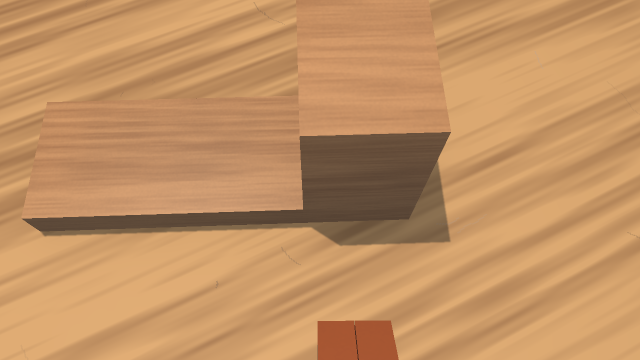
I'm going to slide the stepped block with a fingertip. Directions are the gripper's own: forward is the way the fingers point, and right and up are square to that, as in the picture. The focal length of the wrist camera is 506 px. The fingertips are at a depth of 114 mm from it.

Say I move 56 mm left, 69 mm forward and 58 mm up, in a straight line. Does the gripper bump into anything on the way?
No.

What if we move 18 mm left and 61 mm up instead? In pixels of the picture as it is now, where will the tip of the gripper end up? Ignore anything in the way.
(259, 79)
